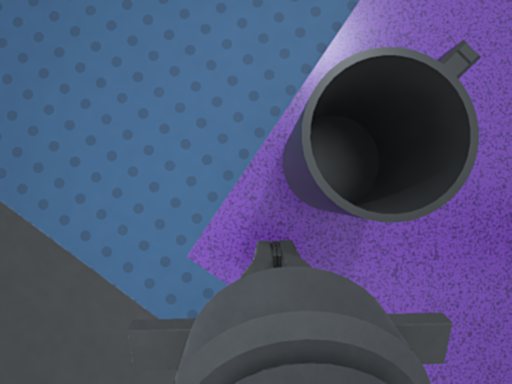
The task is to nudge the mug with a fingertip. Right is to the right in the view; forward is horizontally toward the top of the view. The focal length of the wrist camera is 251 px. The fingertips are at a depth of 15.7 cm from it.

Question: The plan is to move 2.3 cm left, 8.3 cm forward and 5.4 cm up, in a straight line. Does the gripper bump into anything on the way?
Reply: No.

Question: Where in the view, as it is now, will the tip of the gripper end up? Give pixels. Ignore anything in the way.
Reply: (229, 84)
